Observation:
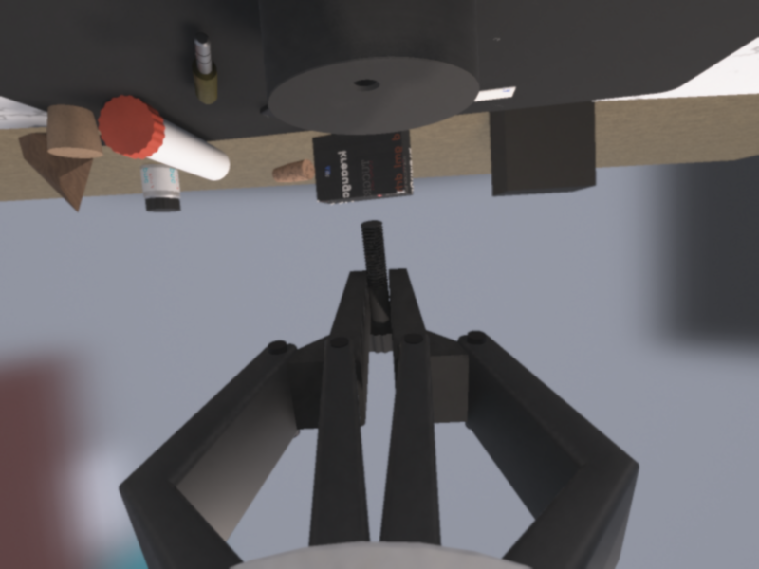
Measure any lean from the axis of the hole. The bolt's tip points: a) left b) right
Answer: a
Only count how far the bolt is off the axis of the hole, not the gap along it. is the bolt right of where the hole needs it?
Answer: no
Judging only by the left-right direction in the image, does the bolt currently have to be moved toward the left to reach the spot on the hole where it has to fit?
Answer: No
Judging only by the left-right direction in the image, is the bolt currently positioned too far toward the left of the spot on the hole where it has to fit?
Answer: Yes
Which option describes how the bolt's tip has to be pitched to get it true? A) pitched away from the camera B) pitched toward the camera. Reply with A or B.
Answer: A
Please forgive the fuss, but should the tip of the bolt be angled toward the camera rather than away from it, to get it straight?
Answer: No
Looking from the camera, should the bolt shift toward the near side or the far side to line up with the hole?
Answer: Far side
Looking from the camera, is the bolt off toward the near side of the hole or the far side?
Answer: Near side
